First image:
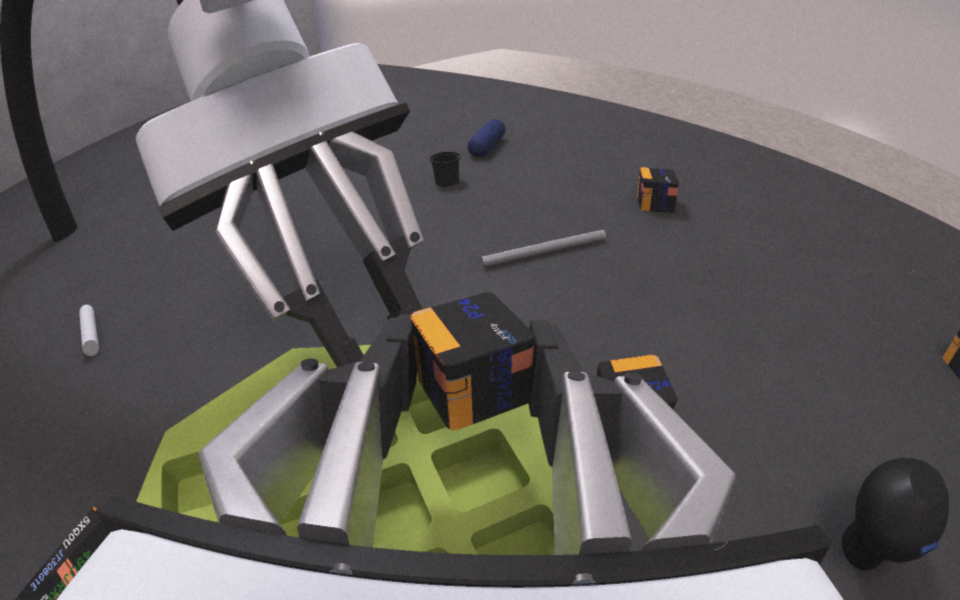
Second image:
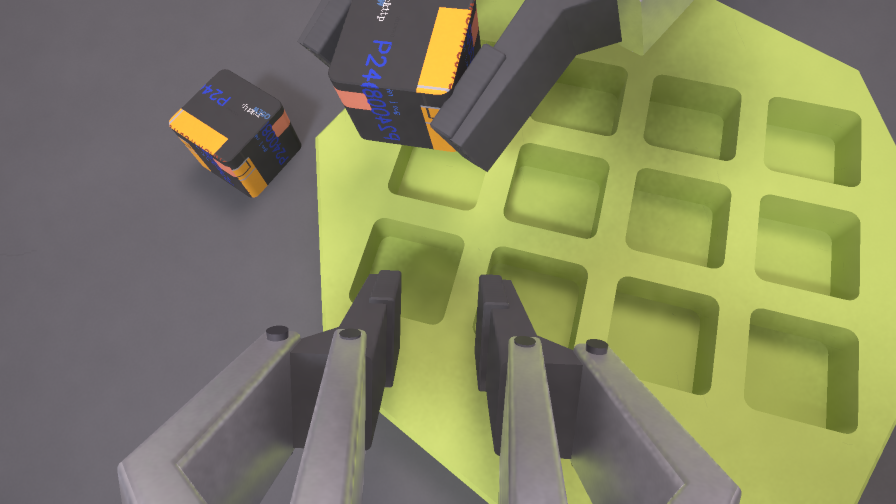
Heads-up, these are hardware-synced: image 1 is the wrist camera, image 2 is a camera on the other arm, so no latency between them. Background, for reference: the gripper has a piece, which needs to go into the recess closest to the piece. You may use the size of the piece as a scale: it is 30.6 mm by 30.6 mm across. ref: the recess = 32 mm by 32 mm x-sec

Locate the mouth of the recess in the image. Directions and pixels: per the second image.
(441, 163)
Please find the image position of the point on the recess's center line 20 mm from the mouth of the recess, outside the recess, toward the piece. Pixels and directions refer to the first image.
(475, 439)
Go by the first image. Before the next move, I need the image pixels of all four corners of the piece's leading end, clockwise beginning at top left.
(415, 376), (491, 352), (533, 402), (449, 433)
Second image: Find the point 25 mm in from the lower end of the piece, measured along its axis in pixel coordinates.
(403, 39)
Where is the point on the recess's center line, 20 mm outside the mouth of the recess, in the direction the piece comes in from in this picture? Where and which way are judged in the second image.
(438, 130)
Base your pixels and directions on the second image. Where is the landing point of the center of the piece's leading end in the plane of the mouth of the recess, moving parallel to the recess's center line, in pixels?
(430, 173)
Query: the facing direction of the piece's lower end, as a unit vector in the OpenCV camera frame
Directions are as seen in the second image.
[0.13, 0.32, 0.94]
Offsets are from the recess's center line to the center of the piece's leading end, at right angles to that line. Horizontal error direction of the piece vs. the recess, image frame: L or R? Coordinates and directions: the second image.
L
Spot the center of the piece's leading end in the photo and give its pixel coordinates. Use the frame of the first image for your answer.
(472, 389)
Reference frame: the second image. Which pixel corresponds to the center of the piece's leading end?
(421, 99)
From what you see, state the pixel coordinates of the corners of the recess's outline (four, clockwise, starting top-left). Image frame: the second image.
(411, 117), (496, 135), (474, 212), (384, 192)
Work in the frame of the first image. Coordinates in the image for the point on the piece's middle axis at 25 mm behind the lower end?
(470, 330)
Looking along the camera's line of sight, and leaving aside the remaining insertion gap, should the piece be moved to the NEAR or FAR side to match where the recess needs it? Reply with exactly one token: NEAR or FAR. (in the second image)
FAR
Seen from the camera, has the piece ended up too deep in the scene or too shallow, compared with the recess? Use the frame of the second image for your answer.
Too shallow
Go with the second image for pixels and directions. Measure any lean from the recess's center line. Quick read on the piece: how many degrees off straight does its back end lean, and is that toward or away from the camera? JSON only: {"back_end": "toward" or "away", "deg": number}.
{"back_end": "toward", "deg": 2}
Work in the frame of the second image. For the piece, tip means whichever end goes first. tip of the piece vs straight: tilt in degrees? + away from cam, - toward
+2°
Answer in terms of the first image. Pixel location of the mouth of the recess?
(479, 468)
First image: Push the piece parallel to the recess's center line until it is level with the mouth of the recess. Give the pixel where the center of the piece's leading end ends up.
(479, 456)
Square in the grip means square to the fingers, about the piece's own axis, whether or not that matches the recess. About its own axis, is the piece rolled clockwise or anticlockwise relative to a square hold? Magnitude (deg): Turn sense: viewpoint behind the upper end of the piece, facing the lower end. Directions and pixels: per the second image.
Anticlockwise, 27 degrees
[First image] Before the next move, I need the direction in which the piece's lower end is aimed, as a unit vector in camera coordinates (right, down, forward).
[0.02, 0.85, 0.53]
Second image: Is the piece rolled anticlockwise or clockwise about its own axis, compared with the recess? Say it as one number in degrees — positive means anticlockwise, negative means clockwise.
2
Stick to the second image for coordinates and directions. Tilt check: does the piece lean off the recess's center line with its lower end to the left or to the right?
Right
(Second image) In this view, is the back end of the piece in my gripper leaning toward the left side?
Yes
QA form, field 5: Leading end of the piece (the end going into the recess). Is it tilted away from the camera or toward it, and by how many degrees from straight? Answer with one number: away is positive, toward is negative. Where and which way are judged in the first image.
-6°
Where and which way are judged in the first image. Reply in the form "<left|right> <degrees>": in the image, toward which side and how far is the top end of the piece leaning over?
right 3
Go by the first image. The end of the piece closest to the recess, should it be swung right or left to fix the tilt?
It should be swung right.
